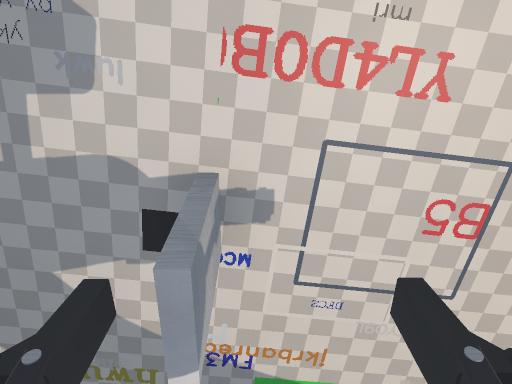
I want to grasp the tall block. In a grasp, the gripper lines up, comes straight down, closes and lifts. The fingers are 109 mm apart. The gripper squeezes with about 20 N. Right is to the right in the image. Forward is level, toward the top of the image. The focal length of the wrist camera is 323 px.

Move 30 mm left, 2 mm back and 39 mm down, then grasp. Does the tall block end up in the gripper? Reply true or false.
true
